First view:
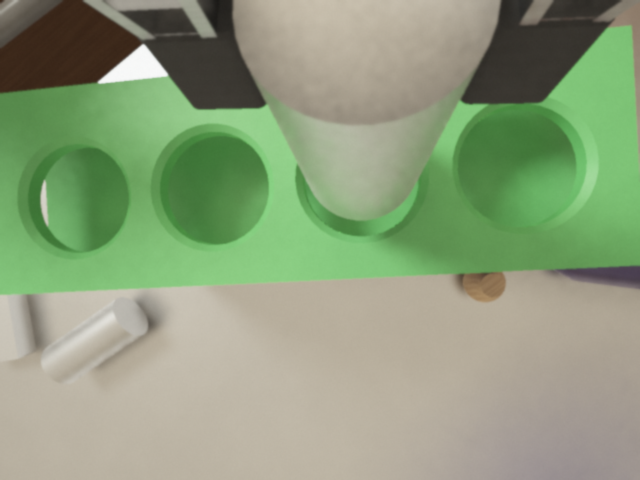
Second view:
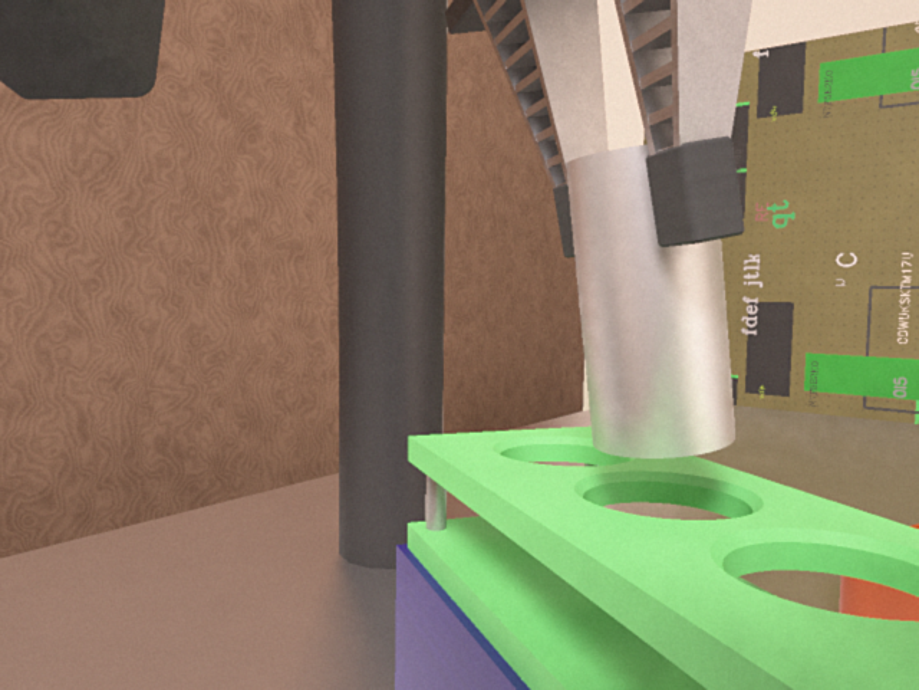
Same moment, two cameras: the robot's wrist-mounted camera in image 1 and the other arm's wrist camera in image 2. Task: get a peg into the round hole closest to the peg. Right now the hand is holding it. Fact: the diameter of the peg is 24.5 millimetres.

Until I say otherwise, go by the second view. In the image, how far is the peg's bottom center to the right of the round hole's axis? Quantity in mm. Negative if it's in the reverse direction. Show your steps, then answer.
Bottom at (662, 439), round hole at (665, 492)
Gap along the axis ≈ 9.7 mm
Pushed straight in, it lands at (660, 492)
Its miss has a component of 5.3 px left
Scale that way ≈ 5.82 px/mm
Offset = 5.3 / 5.82 = 0.9 mm
=> -0.9
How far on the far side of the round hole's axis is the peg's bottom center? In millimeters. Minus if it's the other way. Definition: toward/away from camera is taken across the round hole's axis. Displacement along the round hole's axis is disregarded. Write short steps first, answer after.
Bottom at (662, 439), round hole at (665, 492)
Gap along the axis ≈ 9.7 mm
Pushed straight in, it lands at (660, 492)
Its miss has a component of 0.7 px to the near side
Scale that way ≈ 1.42 px/mm
Offset = 0.7 / 1.42 = 0.5 mm
=> -0.5
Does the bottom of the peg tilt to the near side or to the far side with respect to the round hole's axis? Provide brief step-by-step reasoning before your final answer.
If it were straight, the peg would be seen about 79° from end-on
It's seen about 75° from end-on
Its back end leans 79 - 75 = 4° to the near side, so its bottom points to the far side
=> far side
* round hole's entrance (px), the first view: (361, 176)
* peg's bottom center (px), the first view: (361, 165)
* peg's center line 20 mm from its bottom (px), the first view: (361, 128)
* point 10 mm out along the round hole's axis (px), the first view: (360, 169)
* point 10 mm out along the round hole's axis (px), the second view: (667, 437)
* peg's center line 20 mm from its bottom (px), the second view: (652, 327)
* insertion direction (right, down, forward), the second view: [-0.02, 1.00, 0.07]
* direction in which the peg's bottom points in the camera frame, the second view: [0.11, 0.99, 0.11]
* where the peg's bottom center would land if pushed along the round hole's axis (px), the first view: (361, 172)
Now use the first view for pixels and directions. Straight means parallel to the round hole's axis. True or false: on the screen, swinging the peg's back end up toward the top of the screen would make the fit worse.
True
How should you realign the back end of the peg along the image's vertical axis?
Tilt it down
